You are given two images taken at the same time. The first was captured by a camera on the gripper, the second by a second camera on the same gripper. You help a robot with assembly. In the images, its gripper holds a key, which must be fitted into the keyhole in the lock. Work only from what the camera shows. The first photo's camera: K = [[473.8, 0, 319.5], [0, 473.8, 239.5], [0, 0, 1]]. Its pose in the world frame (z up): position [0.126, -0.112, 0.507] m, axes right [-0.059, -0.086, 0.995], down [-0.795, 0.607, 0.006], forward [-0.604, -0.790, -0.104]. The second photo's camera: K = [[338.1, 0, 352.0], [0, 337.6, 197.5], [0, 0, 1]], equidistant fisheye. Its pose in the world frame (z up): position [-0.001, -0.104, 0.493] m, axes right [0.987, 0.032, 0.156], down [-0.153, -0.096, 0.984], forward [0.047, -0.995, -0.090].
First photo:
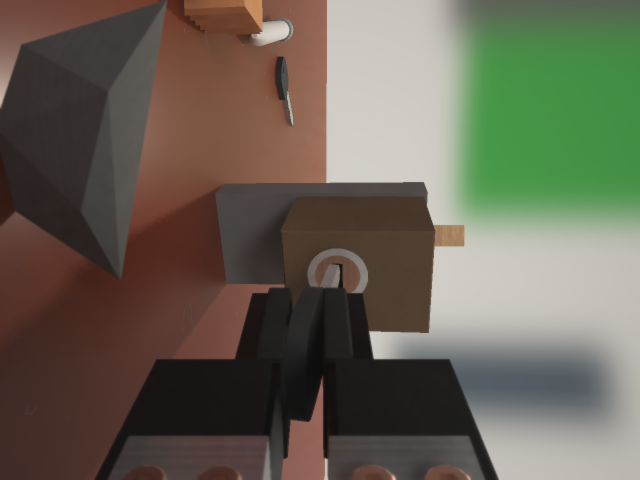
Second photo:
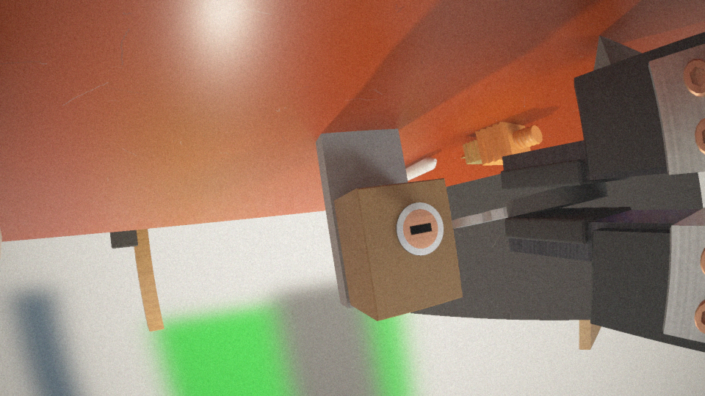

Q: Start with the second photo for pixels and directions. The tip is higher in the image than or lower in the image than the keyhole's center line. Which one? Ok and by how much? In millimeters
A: 0.3 mm higher
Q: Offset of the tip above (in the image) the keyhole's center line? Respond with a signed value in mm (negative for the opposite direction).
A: 0.3
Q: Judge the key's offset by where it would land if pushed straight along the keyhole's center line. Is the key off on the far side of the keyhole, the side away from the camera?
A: Yes
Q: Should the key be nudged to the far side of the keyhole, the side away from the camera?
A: No
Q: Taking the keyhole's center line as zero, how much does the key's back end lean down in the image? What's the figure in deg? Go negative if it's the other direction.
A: -4
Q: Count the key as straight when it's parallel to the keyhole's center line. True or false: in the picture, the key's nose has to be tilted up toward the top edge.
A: True
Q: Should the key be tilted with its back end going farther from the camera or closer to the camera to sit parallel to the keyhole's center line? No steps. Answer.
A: Closer
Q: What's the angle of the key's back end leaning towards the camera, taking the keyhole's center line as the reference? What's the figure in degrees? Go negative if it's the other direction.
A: -6
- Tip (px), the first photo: [334, 274]
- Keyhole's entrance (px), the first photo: [337, 276]
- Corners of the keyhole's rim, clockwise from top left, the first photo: [332, 263], [342, 263], [342, 288], [332, 288]
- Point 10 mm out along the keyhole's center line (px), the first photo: [335, 291]
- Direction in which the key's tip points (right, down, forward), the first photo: [0.16, -0.29, 0.94]
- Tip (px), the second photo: [455, 224]
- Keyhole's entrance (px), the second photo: [421, 228]
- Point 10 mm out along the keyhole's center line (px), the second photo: [434, 227]
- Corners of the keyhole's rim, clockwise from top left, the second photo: [409, 226], [430, 222], [432, 231], [411, 235]
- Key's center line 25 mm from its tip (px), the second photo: [509, 211]
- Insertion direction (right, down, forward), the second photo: [-0.28, 0.13, 0.95]
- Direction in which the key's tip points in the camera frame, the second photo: [-0.36, 0.20, 0.91]
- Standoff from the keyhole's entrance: 12.2 mm
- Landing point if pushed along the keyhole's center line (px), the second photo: [436, 226]
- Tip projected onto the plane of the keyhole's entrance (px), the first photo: [337, 256]
